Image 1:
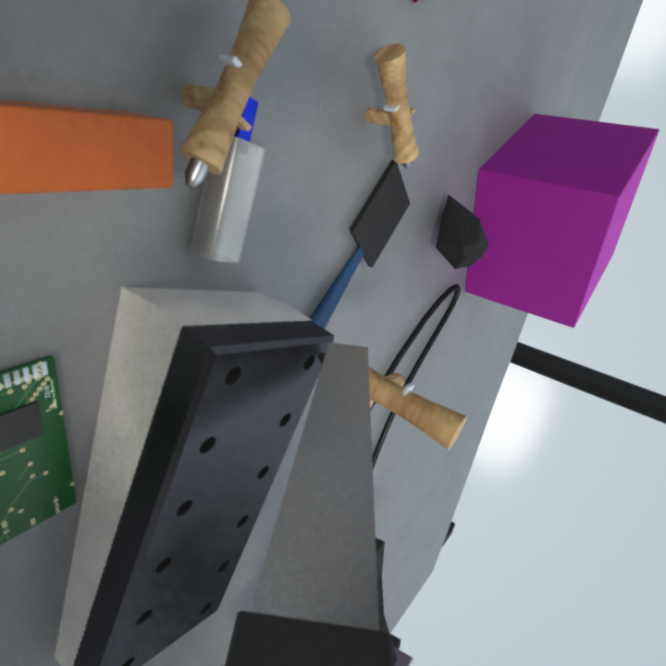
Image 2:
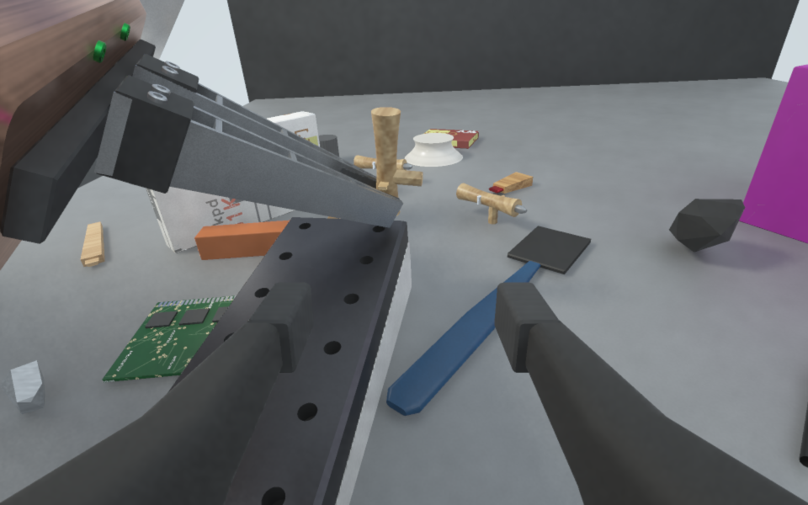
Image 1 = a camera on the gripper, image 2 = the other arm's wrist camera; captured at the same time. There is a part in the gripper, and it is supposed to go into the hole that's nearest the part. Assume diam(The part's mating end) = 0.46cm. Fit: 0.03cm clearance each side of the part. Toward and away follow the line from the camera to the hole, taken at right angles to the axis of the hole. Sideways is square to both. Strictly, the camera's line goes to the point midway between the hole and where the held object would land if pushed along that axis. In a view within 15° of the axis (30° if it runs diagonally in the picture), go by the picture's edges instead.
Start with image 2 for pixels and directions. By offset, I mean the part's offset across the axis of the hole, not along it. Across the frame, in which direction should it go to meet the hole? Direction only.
left

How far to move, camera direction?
1.7 mm toward the camera.

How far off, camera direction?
1.7 mm too far from the camera.

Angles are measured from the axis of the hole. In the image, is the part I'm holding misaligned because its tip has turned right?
No

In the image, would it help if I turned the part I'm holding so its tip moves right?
Yes

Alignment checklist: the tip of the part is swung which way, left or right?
left
